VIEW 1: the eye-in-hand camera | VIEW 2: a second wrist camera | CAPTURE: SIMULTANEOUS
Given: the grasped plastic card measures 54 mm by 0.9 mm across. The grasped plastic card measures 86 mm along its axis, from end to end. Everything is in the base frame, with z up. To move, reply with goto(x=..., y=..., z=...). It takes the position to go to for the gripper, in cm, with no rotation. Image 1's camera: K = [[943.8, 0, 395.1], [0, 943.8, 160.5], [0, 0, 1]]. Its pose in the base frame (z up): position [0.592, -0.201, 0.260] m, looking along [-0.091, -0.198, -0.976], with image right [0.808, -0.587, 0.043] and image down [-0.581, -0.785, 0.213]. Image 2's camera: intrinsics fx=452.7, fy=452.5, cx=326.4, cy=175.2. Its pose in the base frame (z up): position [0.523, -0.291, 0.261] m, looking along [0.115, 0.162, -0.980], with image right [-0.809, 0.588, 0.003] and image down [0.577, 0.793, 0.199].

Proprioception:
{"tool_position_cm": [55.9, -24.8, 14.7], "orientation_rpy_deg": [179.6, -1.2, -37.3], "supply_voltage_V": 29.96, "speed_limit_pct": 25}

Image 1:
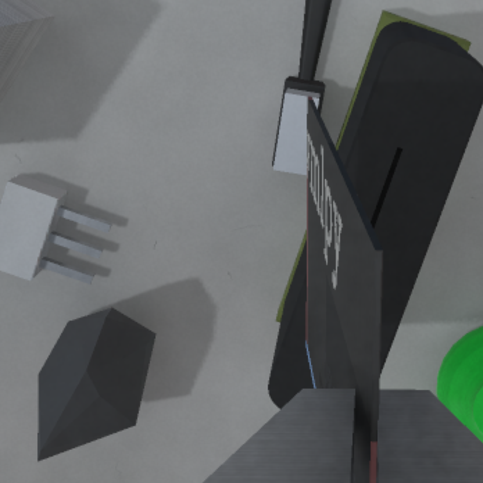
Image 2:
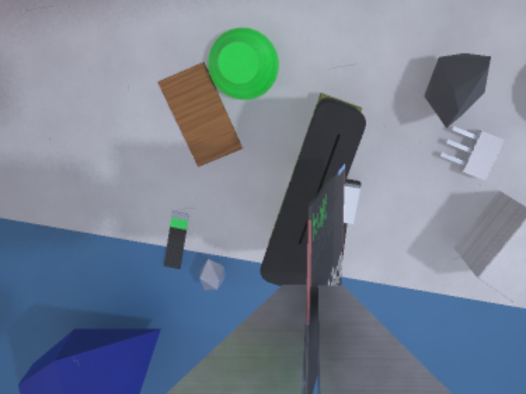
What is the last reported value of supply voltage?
29.96 V
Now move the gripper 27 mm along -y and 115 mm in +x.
goto(x=67.4, y=-27.5, z=14.7)
